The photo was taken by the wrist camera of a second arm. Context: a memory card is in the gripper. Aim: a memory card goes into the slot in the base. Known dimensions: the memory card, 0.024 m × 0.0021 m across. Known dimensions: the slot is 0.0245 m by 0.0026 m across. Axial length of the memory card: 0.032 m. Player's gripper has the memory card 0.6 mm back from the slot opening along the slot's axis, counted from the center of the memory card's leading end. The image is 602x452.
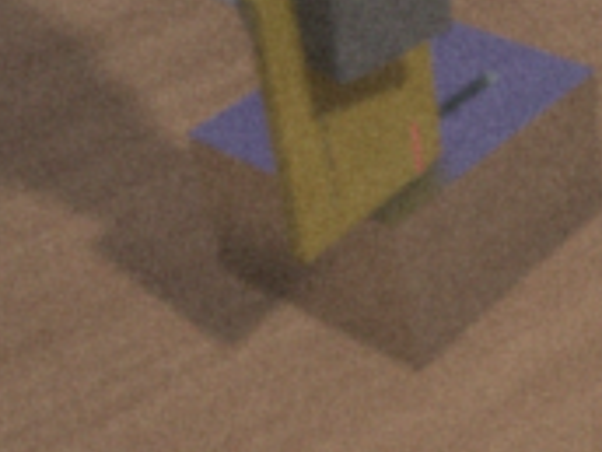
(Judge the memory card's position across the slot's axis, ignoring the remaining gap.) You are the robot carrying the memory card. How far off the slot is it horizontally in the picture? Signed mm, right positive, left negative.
-9 mm

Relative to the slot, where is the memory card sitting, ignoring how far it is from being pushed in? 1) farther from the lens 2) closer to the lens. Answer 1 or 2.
2

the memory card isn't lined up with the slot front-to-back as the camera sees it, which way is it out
forward, toward the camera

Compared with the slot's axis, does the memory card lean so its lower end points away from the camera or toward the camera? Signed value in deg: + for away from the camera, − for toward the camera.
-1

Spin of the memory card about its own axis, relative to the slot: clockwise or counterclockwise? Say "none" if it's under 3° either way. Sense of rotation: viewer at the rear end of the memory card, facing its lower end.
counterclockwise
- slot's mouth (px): (431, 119)
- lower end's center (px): (371, 204)
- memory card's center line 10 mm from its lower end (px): (360, 130)
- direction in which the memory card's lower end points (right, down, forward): [0.05, 0.85, 0.52]
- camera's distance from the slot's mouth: 17.0 cm
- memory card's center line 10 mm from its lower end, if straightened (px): (357, 131)
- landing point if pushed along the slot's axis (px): (372, 208)
